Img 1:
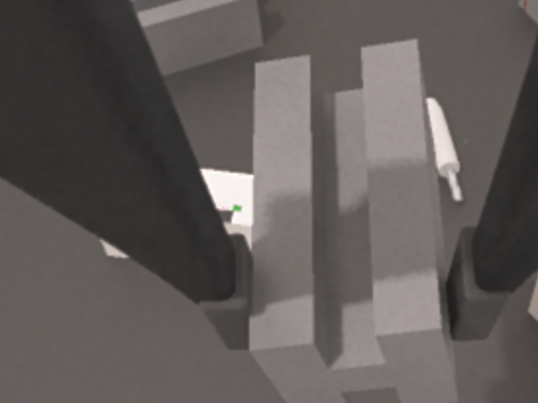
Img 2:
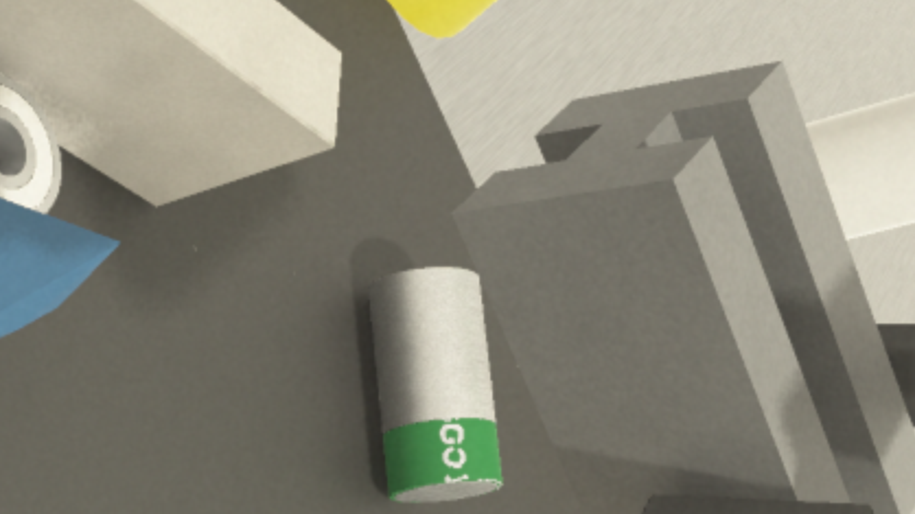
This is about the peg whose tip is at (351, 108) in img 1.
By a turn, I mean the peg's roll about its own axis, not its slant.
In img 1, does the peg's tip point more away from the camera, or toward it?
Away
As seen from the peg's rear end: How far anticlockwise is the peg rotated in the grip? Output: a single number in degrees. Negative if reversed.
10
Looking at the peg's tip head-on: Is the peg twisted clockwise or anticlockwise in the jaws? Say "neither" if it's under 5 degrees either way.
Clockwise
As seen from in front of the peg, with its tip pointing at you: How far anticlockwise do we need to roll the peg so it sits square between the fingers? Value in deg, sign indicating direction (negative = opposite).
10
